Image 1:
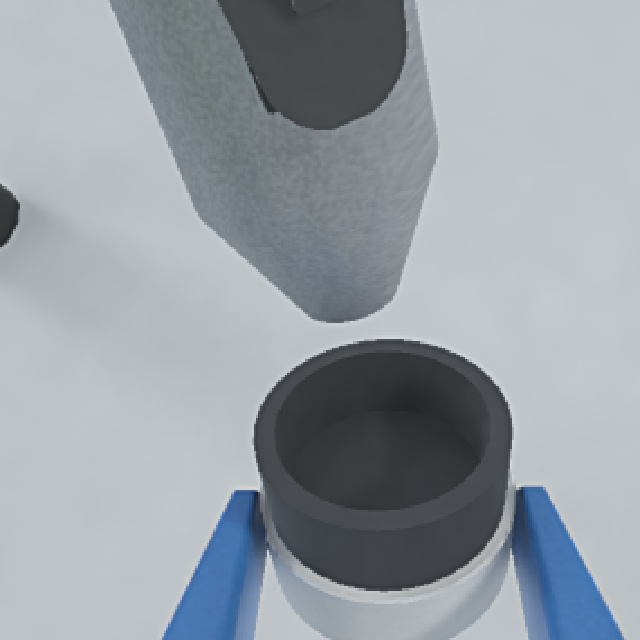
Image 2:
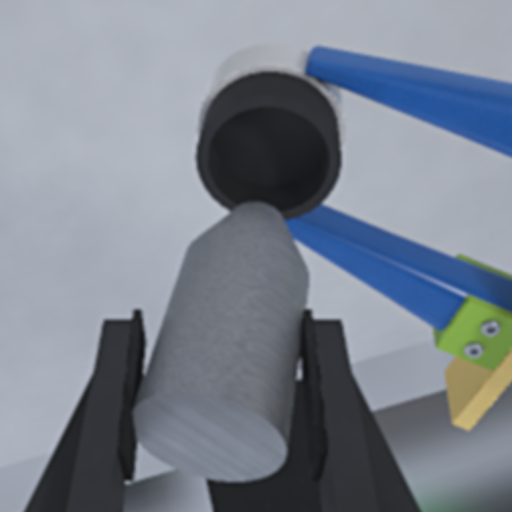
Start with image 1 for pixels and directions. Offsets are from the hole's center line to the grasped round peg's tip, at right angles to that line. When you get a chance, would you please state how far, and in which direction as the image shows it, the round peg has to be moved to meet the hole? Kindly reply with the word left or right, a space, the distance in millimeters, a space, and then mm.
right 2.3 mm
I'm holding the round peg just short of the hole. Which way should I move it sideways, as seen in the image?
Right.
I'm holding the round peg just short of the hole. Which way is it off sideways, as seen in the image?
Left.
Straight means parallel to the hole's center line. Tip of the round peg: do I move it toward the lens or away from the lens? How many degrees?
Away from the lens, 4°
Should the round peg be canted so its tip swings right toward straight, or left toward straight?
Left
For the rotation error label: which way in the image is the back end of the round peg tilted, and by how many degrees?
Left, 9°
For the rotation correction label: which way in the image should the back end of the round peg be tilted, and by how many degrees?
Right, 9°
